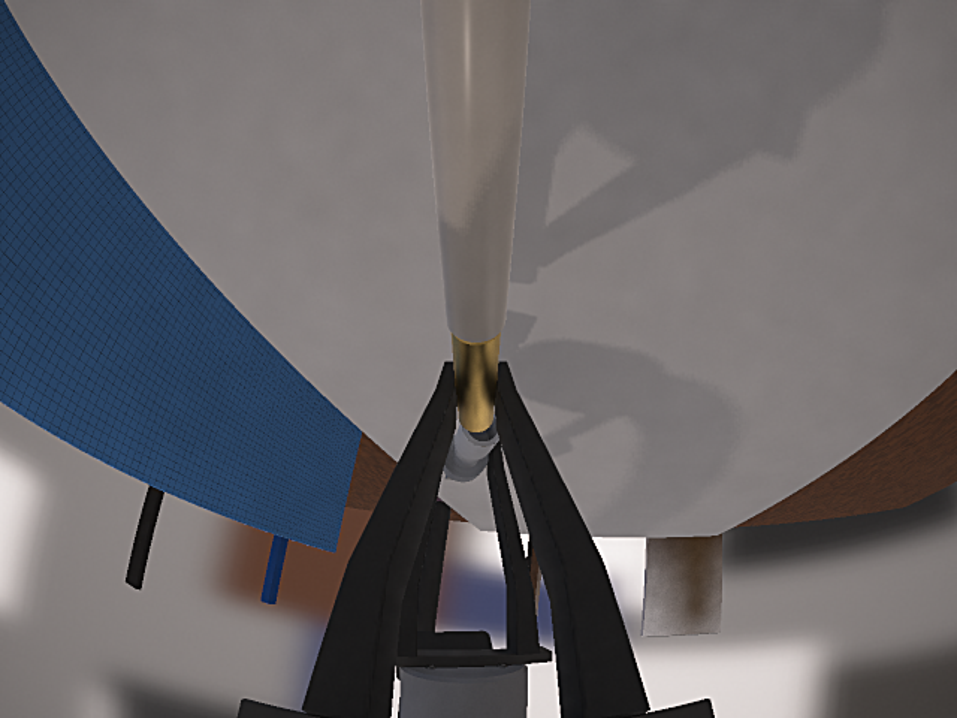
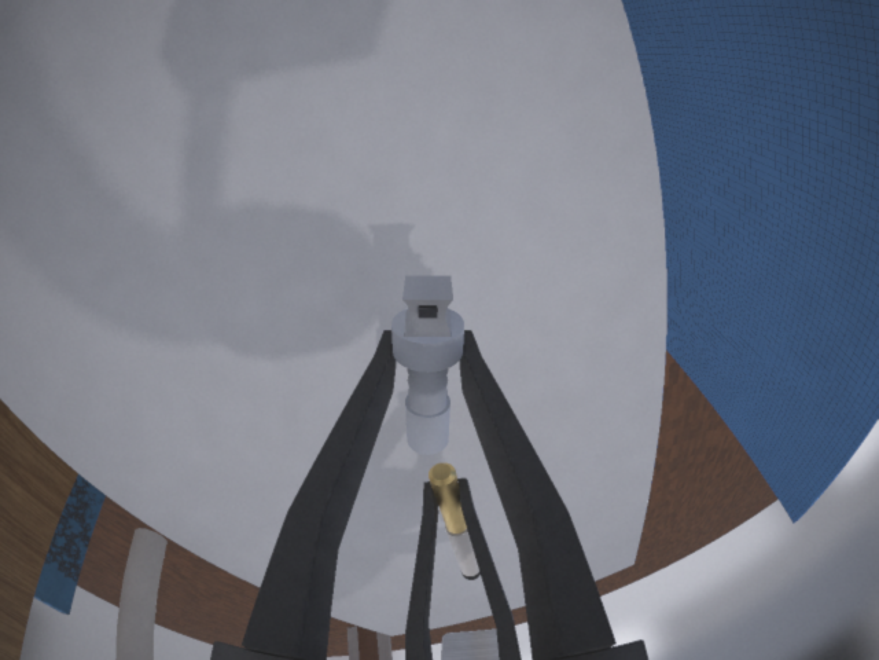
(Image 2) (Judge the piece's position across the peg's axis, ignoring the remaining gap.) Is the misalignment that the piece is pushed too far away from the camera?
Yes

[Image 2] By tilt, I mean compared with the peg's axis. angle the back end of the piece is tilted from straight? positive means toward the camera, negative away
-2°

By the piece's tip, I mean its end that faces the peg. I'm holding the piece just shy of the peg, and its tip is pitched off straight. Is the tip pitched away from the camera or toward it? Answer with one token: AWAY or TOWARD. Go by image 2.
TOWARD

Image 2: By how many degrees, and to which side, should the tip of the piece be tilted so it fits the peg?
11° to the right

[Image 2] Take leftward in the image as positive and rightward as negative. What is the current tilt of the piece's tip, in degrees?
11°

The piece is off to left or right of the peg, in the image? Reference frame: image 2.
Left
